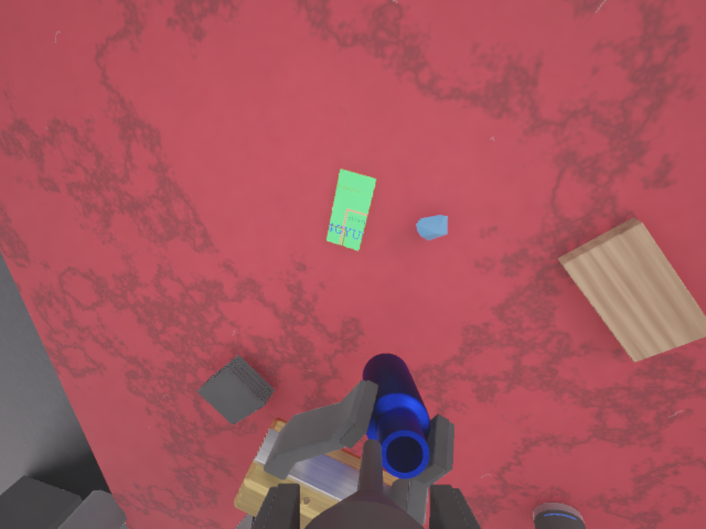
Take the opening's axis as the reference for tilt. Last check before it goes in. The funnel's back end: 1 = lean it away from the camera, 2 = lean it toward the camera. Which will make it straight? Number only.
2

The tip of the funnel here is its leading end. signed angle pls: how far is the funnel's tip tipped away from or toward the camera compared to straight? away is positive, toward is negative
-3°

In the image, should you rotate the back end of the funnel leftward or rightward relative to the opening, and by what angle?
Rightward, 5°

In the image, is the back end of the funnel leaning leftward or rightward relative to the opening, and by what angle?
Leftward, 5°

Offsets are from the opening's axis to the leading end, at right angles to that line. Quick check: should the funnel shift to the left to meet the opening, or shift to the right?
It should shift to the right.

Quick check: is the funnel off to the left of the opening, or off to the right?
It's off to the left.

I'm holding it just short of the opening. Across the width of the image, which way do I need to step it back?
To the right.

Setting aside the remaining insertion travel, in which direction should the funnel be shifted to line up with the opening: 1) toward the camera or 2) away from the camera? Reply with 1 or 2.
2

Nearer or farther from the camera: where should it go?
farther
